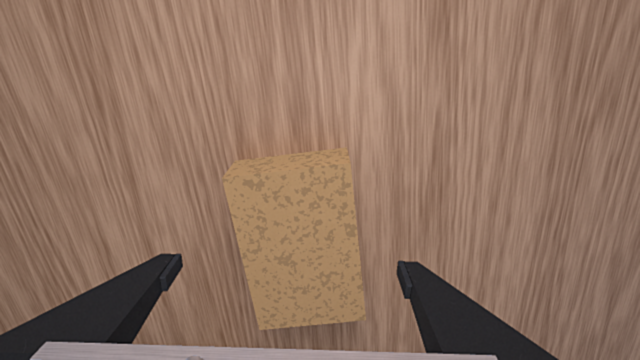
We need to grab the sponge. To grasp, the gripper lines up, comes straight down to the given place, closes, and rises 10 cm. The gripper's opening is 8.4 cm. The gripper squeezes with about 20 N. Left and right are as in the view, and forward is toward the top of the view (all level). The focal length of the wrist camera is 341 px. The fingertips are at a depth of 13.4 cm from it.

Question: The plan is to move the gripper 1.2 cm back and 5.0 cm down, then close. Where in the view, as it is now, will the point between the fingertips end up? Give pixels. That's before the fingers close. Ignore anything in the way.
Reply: (299, 227)

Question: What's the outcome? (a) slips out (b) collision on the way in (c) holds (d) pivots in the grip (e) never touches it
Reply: c

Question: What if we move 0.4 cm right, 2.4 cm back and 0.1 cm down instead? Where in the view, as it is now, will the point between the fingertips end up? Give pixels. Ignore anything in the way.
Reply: (302, 308)

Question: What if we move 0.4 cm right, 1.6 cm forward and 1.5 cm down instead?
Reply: (300, 208)

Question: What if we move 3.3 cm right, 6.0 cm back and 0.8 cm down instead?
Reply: (364, 359)

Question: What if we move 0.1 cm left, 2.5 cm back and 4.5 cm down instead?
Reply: (297, 251)

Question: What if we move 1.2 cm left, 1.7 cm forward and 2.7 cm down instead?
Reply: (267, 196)

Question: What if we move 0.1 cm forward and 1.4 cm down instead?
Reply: (292, 242)

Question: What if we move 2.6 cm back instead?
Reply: (291, 315)
